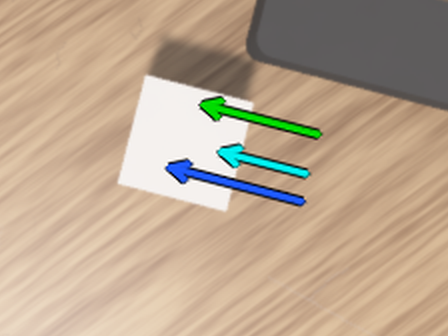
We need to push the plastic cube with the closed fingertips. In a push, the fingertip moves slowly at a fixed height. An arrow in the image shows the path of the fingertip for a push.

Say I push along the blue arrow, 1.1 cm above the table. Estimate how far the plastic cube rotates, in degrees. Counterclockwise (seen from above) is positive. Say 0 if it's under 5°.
-39
